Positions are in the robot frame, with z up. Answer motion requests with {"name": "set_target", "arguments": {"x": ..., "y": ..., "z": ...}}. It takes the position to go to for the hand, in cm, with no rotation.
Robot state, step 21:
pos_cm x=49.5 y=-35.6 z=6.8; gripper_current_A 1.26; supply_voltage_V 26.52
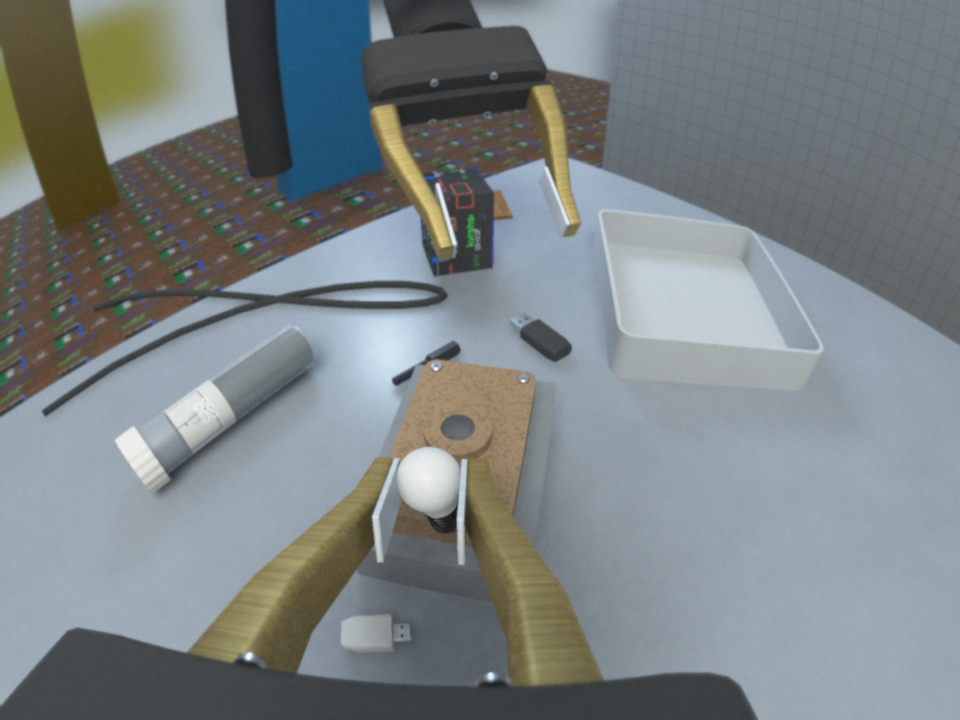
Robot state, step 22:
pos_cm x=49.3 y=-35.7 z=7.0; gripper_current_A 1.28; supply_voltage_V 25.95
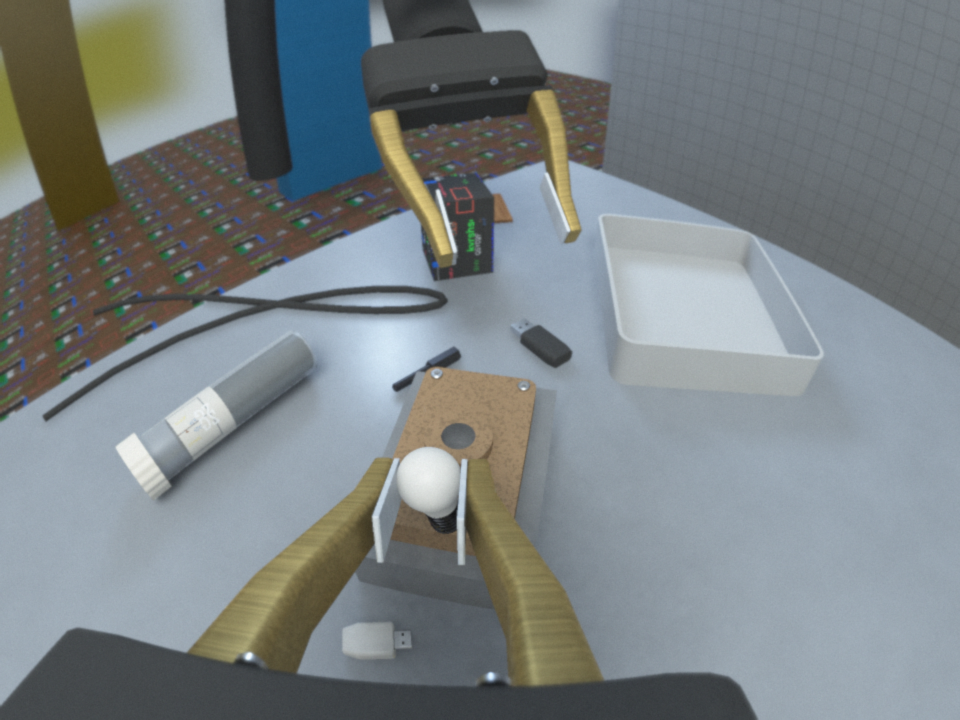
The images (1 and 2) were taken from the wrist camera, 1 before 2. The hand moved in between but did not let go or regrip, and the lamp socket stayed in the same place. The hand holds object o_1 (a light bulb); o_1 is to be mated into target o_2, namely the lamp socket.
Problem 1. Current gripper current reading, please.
1.28 A
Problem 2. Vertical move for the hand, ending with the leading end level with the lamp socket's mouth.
{"name": "set_target", "arguments": {"x": 49.3, "y": -35.7, "z": 6.6}}
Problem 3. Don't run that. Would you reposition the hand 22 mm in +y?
{"name": "set_target", "arguments": {"x": 49.3, "y": -33.5, "z": 7.0}}
